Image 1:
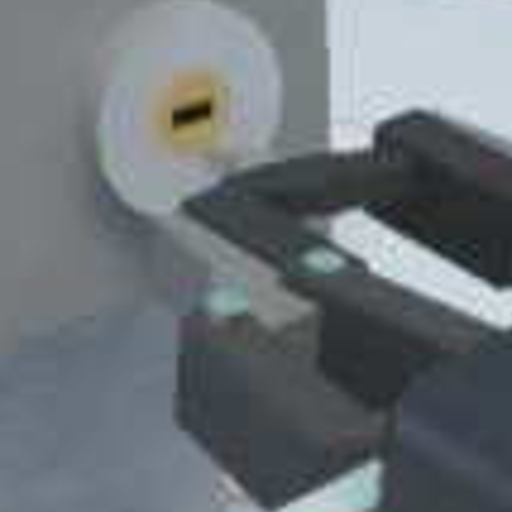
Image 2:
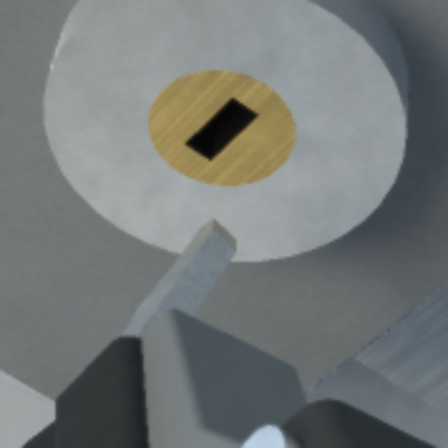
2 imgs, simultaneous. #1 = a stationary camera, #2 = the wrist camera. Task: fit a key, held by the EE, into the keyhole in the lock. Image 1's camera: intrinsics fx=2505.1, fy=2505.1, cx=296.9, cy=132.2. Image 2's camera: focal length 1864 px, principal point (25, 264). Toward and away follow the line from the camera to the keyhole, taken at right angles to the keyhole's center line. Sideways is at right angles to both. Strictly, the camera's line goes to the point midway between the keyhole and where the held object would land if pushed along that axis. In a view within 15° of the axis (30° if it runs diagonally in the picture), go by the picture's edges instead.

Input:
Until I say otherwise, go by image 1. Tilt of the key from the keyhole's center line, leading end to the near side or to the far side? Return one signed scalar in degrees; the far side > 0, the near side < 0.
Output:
19
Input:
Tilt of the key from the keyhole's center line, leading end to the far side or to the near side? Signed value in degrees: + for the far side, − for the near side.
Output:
19
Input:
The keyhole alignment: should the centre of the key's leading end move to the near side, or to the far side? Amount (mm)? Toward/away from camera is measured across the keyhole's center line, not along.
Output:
far side, 0.5 mm
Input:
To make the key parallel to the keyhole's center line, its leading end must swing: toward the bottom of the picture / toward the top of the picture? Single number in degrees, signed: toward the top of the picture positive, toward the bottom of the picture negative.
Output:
4
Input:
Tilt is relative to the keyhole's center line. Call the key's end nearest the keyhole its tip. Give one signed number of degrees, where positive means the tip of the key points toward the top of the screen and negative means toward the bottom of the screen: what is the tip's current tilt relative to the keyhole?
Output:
-4
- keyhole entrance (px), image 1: (192, 113)
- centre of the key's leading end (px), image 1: (212, 157)
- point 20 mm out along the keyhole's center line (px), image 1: (277, 154)
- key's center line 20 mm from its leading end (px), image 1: (267, 171)
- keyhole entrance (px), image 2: (221, 129)
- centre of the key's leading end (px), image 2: (218, 233)
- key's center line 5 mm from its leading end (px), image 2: (191, 271)
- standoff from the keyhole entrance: 8.7 mm
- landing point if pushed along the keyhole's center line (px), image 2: (230, 166)
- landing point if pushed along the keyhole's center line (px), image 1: (176, 139)
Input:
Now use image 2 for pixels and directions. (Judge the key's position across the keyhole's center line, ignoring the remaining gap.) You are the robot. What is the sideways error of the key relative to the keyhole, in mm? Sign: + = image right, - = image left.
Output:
+1.4 mm
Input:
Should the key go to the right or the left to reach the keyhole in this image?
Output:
The left
